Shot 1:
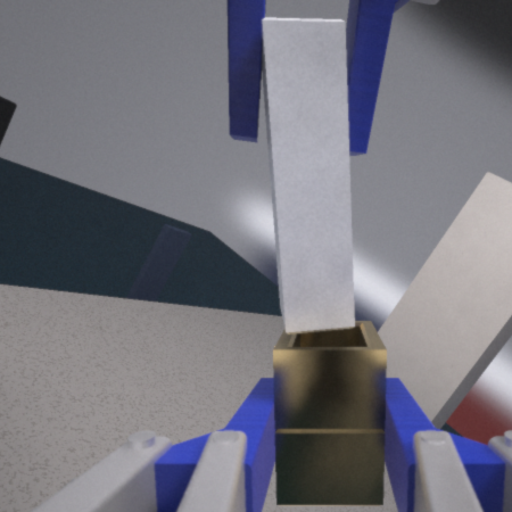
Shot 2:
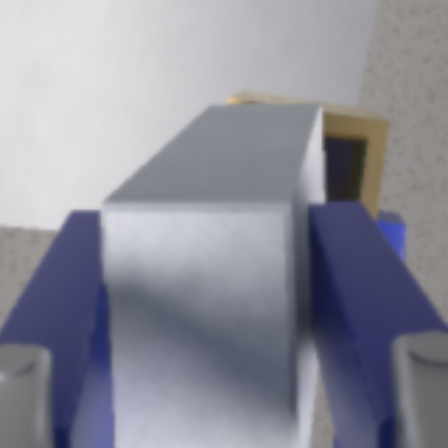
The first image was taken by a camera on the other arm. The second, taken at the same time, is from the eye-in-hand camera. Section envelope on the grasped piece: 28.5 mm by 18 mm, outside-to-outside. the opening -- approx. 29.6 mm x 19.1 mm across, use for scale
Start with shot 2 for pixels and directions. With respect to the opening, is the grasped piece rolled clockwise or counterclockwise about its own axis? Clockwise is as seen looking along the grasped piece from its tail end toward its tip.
Counterclockwise

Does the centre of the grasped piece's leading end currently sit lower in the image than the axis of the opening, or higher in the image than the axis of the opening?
Higher

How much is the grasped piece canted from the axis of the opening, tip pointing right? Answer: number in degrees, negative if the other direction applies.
+3.4

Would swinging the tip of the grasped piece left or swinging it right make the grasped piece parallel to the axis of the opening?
Left

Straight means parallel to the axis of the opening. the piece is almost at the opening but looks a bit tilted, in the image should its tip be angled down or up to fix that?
its tip should be angled down.
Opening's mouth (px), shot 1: [329, 333]
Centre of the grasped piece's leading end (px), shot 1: [313, 317]
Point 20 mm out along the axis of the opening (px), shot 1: [329, 261]
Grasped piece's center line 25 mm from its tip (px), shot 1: [308, 231]
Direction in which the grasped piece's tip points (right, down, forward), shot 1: [0.05, 0.97, 0.24]
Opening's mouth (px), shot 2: [293, 221]
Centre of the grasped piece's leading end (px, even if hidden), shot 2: [268, 190]
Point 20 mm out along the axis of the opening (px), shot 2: [292, 243]
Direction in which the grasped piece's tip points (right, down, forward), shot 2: [0.16, -0.03, 0.99]
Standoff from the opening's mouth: 3.5 mm
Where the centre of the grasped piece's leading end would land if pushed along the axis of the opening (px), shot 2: [269, 187]
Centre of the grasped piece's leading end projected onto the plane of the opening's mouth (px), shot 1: [313, 329]

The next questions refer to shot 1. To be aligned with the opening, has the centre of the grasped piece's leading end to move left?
No

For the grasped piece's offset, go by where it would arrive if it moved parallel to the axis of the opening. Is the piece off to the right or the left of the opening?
It's off to the left.
